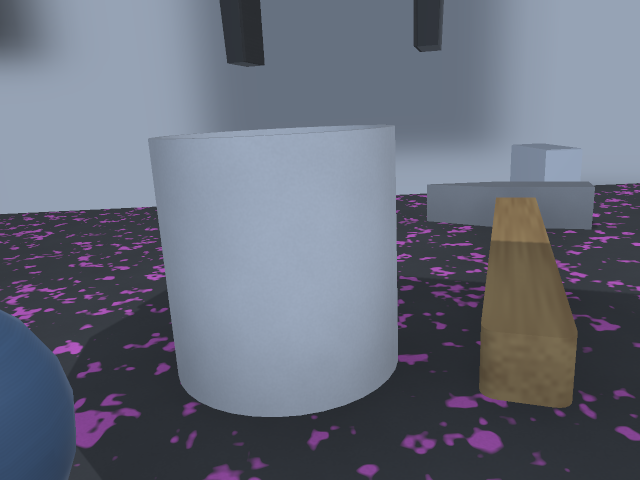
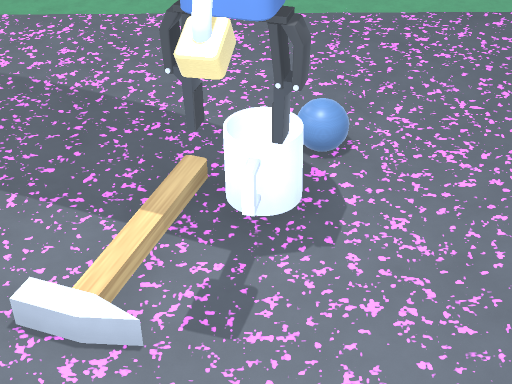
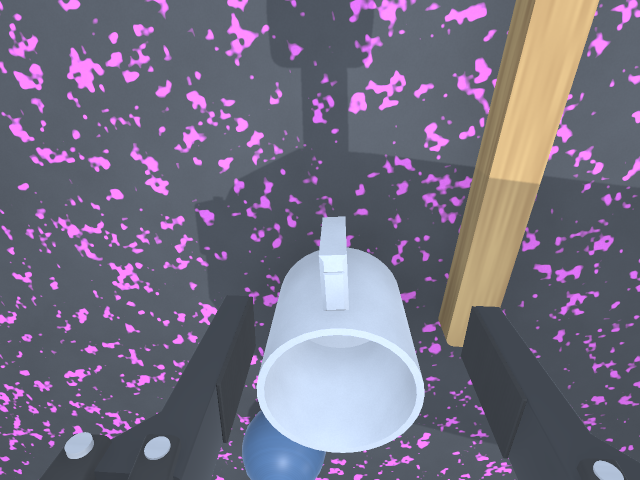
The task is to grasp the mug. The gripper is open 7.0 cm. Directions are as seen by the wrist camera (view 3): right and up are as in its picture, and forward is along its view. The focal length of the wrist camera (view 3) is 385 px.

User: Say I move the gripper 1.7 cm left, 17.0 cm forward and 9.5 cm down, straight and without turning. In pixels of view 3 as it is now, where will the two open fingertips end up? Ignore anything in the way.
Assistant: (269, 398) and (359, 402)

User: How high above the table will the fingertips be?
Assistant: -0.7 cm

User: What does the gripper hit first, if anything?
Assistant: The mug
